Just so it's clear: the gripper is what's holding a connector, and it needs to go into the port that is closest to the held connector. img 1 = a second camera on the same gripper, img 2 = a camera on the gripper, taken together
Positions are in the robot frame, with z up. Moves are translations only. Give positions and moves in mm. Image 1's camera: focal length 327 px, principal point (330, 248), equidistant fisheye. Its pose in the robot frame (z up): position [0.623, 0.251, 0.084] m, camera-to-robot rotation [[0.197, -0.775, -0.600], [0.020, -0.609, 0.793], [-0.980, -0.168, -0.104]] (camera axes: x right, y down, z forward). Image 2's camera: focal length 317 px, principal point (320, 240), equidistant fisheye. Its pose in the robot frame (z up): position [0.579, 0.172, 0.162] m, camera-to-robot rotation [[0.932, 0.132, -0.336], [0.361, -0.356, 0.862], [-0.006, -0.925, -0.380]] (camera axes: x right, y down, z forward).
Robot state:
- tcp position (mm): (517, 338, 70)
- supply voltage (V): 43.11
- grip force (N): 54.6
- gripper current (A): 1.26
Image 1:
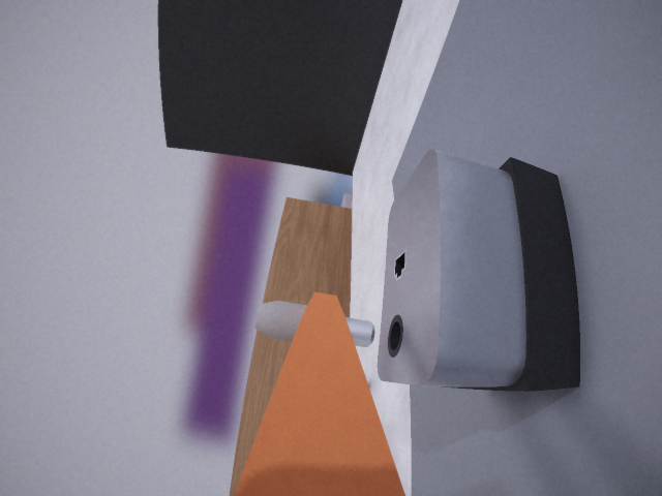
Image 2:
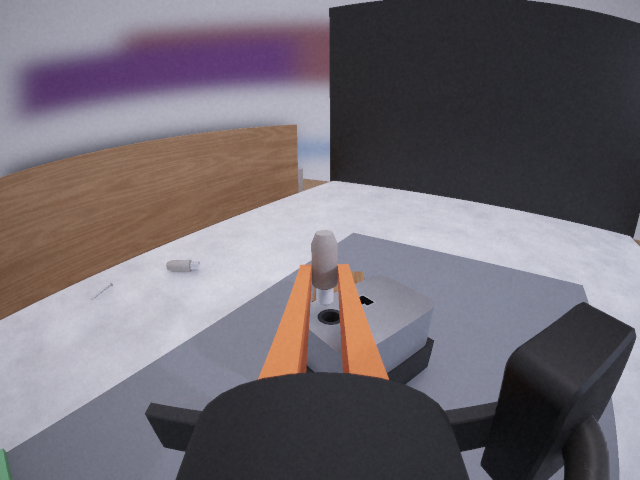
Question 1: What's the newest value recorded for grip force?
54.6 N
